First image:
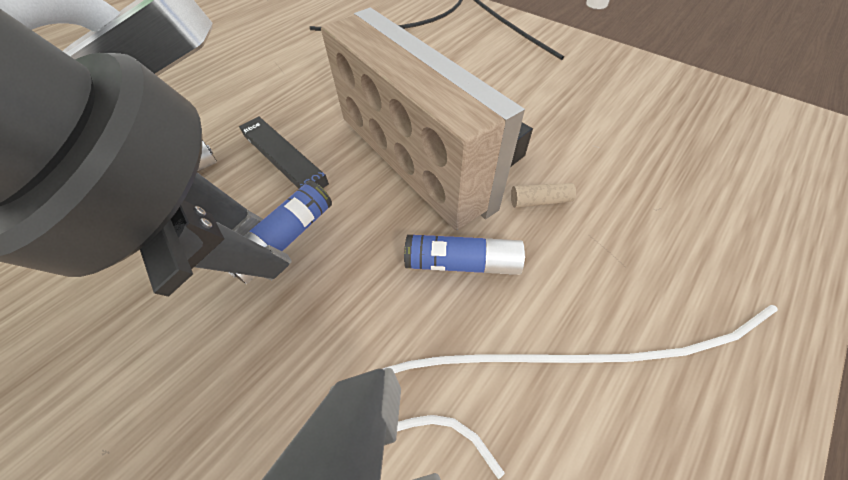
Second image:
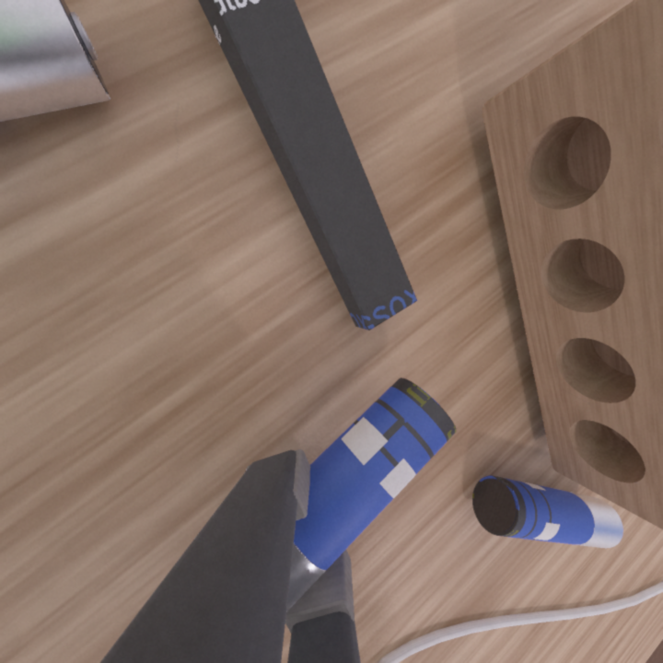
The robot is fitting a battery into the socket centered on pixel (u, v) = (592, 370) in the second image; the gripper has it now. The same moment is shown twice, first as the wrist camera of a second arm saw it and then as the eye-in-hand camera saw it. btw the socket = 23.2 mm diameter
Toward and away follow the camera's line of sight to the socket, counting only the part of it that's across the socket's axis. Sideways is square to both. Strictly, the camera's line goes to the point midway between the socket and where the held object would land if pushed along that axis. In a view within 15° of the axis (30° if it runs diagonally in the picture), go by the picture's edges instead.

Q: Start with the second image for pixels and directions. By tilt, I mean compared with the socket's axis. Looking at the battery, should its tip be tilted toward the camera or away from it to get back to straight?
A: away
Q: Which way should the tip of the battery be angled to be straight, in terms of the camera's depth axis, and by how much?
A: Away from the camera, 11.5°
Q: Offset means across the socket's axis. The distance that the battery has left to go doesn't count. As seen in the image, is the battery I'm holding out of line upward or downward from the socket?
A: upward
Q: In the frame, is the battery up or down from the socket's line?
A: It's up from the line in the frame.
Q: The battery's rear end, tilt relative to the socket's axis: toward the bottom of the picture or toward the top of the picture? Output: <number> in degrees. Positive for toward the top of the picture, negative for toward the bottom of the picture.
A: -13.7
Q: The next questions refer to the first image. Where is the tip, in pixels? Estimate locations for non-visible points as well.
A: x=320, y=193
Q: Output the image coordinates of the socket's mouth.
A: x=404, y=159
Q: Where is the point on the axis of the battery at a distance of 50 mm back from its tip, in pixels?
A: x=259, y=247
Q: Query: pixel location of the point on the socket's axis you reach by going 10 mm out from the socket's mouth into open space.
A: x=391, y=165
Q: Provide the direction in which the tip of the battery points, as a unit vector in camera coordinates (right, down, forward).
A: [0.57, -0.69, 0.45]
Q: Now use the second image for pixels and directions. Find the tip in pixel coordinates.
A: x=426, y=404
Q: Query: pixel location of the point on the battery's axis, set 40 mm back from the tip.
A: x=323, y=508
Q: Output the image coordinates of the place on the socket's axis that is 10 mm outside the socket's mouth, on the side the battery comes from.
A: x=571, y=383
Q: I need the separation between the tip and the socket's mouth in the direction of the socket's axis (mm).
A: 57 mm
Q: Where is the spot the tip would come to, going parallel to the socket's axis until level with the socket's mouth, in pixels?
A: x=563, y=326
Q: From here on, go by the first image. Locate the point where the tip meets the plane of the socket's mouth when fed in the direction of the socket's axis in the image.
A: x=392, y=155
